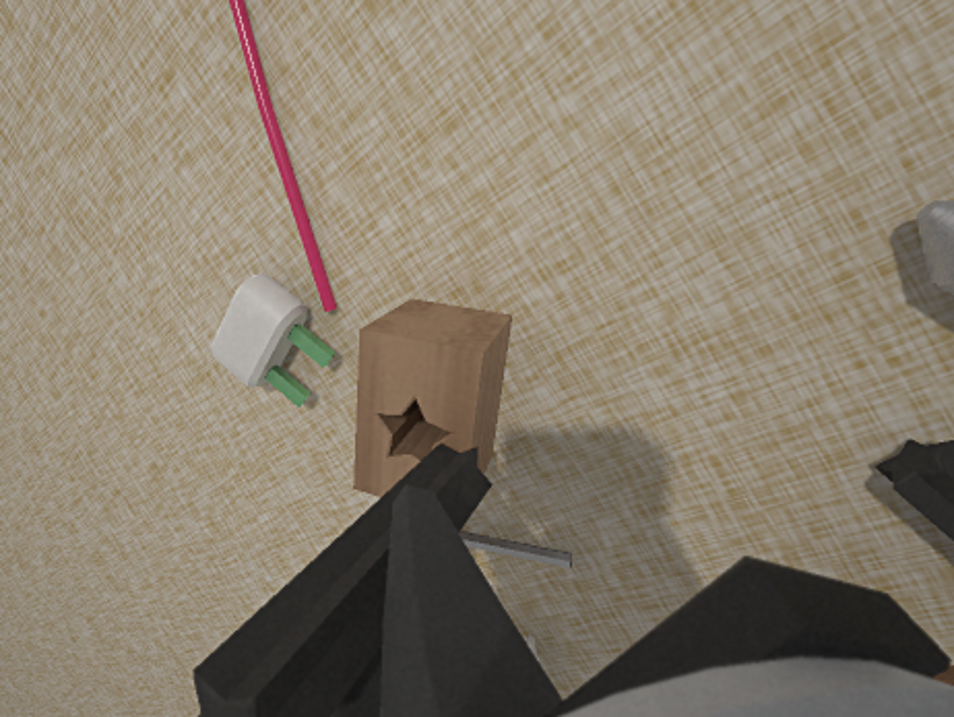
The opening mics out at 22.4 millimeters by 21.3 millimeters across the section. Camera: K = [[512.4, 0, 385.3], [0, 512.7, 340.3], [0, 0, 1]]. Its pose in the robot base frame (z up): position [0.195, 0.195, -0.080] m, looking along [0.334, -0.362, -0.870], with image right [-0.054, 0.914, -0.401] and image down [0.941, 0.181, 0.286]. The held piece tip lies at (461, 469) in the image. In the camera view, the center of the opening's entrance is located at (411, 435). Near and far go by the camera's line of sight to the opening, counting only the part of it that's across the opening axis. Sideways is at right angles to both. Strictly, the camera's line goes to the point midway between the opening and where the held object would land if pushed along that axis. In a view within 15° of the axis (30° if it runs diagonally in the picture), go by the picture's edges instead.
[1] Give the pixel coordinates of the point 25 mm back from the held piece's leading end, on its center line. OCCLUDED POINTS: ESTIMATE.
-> (425, 510)

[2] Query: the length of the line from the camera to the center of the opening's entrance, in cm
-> 15.2 cm

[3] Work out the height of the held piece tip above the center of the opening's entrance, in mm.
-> 1

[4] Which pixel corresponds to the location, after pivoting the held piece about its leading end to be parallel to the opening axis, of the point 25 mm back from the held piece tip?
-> (433, 522)

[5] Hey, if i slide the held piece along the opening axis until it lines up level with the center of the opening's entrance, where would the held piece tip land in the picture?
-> (462, 467)

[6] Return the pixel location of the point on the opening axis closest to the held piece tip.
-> (410, 437)

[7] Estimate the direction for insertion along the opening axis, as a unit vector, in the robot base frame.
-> [0.00, 0.00, -1.00]

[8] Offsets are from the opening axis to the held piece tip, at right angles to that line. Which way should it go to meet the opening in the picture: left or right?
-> Left

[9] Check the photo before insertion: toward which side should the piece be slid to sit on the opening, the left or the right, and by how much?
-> The left, 17 mm

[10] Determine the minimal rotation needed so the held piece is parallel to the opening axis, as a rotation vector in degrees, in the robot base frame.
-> [-5, 5, 0]

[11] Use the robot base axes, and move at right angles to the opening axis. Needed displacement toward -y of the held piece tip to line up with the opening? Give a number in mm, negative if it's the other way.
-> 16

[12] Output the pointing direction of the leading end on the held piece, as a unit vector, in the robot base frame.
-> [0.09, 0.09, -0.99]

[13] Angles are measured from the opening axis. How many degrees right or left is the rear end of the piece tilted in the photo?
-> 7° left.

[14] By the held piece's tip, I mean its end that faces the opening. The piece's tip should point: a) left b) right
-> a

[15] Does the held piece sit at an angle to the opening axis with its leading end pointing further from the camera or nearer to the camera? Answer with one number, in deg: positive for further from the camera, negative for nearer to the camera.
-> 3

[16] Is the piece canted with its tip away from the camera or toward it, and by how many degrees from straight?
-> Tip away from the camera, 3°

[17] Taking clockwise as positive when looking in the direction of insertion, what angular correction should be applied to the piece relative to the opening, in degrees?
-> -24°

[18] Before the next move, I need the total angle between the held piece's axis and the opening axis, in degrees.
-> 7
